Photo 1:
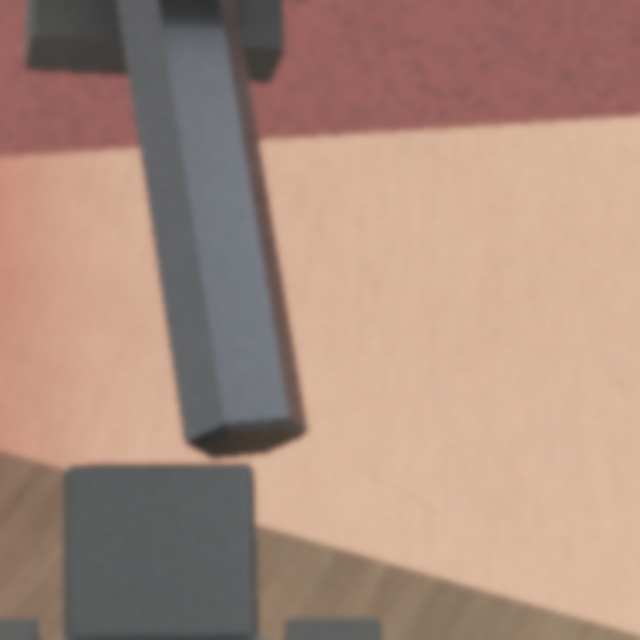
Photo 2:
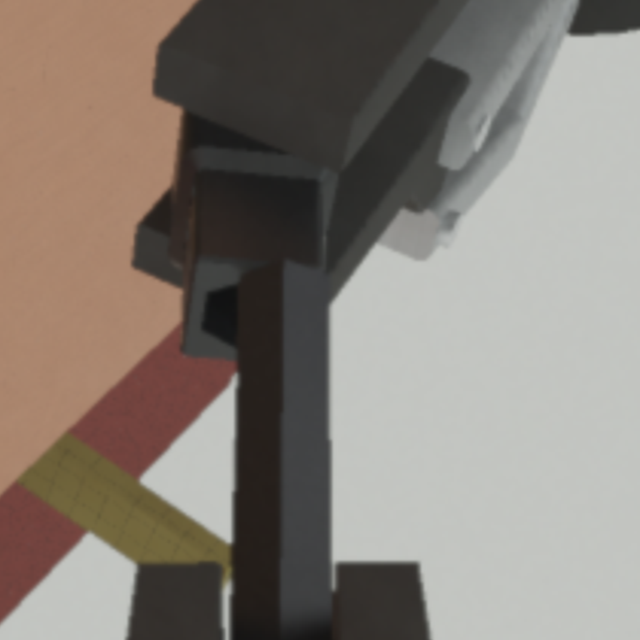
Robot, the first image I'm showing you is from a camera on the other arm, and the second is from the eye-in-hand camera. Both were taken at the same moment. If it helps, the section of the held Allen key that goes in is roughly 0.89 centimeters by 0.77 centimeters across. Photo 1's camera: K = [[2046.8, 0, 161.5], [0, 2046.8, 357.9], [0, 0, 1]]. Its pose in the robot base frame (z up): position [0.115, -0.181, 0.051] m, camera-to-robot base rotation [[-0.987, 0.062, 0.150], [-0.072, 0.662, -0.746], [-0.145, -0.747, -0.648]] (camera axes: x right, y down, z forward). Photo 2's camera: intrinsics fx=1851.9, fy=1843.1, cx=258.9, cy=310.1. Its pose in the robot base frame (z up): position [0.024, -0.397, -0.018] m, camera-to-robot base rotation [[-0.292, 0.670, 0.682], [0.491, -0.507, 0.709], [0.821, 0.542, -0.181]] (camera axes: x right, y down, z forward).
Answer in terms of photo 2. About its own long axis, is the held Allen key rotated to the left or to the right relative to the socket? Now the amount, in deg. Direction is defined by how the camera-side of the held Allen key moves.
8 degrees left

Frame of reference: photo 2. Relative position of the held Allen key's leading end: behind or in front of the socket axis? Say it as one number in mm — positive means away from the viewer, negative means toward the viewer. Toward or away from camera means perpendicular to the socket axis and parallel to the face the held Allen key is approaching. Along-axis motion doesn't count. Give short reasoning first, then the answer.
Photo 2: tip at (284, 286), socket at (250, 315)
Photo 1: tip at (247, 443), socket at (158, 483)
Let g be the gap along the axis, d the offset away from photo 2's camera, and s the offset to the right in photo 2
s ≈ 2.9 mm
In photo 2 it looks -2.5 mm out along the axis: 0.72 g + 0.7 d - 0.01 s = -2.5
In photo 1 it looks 6.2 mm across the axis (right is positive): -0.99 d + 0.14 s = 6.2
Solving: g = 2.3 mm, d = -5.9 mm
Answer: -5.9

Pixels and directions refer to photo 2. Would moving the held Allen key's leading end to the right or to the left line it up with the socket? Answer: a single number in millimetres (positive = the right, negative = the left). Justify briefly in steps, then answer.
Tip at (284, 286), socket at (250, 315)
Gap along the axis ≈ 2.2 mm
Pushed straight in, it lands at (284, 268)
Its miss has a component of 33.5 px to the right
Scale that way ≈ 11.42 px/mm
Offset = 33.5 / 11.42 = 2.9 mm
Answer: -2.9

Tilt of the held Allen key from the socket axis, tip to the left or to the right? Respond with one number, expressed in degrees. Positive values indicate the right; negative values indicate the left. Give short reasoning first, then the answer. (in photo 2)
Tip at (284, 286)
30 mm back along its center line: (281, 596)
If it were straight, that would be at (288, 569)
The difference has a component of 6.6 px to the left
At about 13.32 px/mm, that's 6.6 / 13.32 = 0.5 mm
Its rear end leans asin(0.5 / 30) = 1° that way, so its tip points to the right
Answer: 1

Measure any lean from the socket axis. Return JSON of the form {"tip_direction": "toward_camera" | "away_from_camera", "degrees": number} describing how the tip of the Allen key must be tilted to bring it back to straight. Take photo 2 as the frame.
{"tip_direction": "away_from_camera", "degrees": 7}

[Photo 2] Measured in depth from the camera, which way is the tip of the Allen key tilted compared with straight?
Toward the camera
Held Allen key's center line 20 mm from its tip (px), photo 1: (205, 178)
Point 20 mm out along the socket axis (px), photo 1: (155, 216)
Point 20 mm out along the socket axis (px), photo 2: (249, 491)
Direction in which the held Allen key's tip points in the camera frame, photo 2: [0.02, -0.80, 0.60]
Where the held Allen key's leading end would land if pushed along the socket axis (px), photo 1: (248, 474)
